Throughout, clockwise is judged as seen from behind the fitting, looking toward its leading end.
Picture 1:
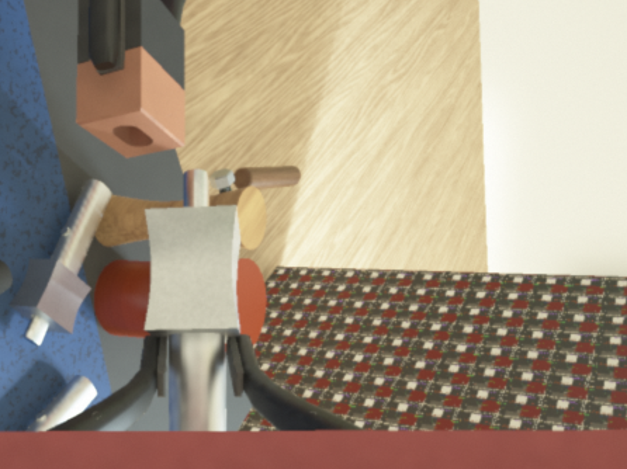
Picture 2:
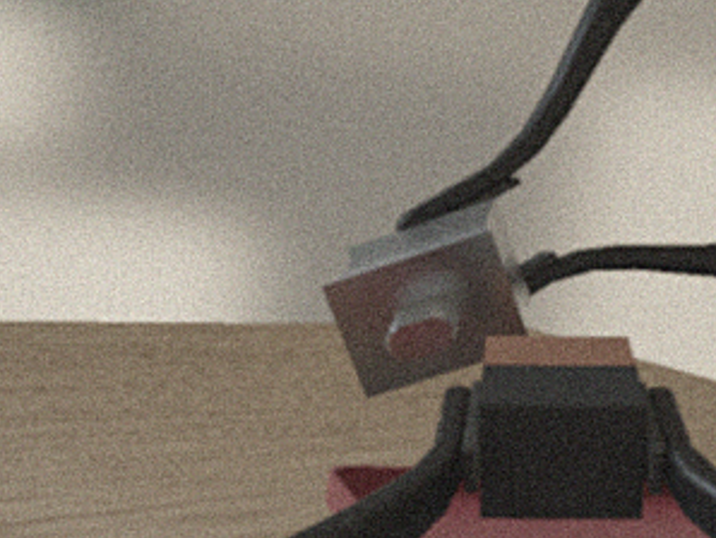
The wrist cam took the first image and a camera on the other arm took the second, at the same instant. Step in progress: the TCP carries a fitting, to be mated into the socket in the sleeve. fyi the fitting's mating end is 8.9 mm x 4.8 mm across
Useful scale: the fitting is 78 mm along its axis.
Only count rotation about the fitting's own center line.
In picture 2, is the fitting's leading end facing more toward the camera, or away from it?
Toward

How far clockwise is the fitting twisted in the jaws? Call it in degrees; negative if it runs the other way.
-7
